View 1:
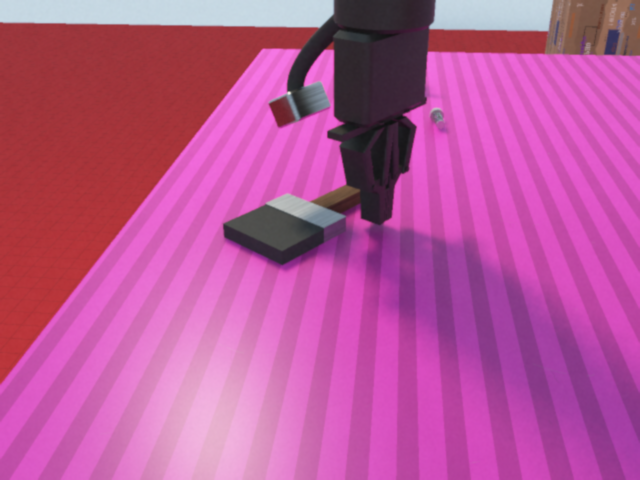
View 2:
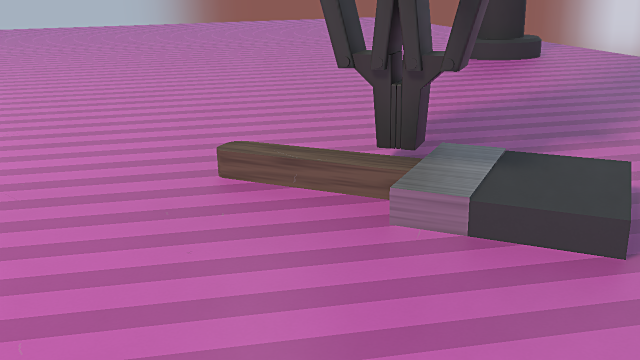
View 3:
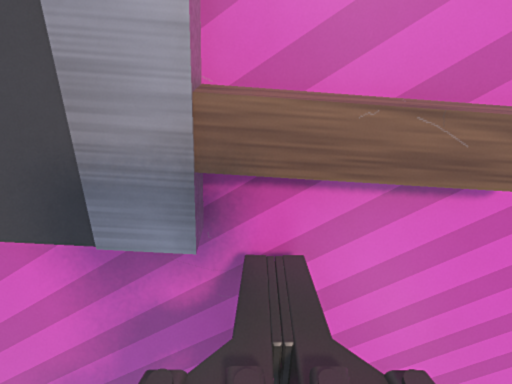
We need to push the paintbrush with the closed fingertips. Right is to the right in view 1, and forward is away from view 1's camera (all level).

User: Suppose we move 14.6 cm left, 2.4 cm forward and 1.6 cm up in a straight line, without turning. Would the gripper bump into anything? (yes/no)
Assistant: yes
